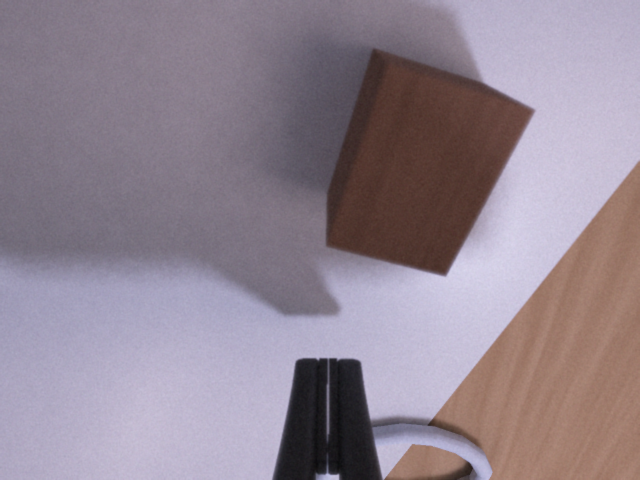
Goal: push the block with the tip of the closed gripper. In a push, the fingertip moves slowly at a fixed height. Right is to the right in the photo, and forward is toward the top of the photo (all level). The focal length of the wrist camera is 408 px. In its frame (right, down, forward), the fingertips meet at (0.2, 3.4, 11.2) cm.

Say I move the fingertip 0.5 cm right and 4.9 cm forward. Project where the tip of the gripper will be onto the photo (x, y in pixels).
(355, 201)

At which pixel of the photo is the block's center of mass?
(409, 160)

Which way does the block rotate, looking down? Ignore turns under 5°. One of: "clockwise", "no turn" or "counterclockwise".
clockwise

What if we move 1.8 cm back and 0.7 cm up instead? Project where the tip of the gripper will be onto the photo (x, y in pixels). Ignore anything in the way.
(327, 429)
